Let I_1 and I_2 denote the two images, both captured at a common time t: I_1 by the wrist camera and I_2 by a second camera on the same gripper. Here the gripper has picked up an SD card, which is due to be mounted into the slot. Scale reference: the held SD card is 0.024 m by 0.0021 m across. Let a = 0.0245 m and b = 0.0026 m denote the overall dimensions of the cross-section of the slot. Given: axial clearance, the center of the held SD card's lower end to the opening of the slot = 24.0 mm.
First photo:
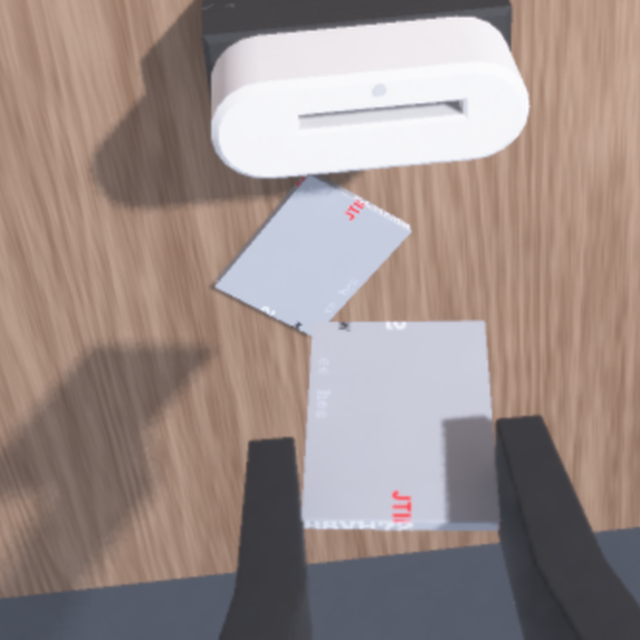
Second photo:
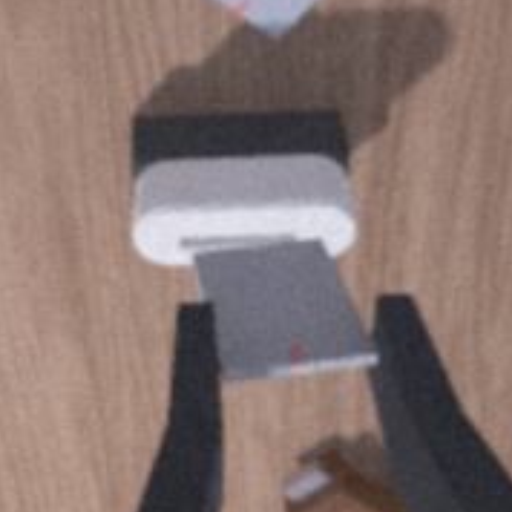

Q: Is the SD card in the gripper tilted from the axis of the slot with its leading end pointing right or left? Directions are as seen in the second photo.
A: left
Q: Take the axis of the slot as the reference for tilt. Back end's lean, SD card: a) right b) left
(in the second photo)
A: a
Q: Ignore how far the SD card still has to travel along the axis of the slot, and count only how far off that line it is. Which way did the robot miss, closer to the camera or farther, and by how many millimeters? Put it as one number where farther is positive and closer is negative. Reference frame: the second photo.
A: -19.8 mm
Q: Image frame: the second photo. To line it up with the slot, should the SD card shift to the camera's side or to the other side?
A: the other side
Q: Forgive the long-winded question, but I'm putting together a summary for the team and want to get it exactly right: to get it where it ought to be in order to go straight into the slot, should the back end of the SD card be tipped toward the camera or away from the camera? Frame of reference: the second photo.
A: Away
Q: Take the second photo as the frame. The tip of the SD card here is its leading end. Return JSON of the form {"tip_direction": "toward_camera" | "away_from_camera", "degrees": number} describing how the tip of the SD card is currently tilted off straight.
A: {"tip_direction": "away_from_camera", "degrees": 7.6}
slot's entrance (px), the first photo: [381, 116]
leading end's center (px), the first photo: [398, 325]
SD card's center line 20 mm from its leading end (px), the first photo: [399, 443]
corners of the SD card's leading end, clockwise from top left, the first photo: [312, 321], [484, 320], [484, 330], [313, 330]
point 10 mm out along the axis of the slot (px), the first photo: [389, 153]
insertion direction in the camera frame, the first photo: [-0.03, -0.56, 0.83]
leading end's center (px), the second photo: [256, 249]
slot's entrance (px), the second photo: [239, 241]
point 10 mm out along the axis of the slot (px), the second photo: [243, 275]
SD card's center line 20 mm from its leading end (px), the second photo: [282, 318]
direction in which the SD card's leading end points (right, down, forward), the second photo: [-0.15, -0.43, 0.89]
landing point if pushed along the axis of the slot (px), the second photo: [245, 167]
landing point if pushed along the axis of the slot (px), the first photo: [378, 225]
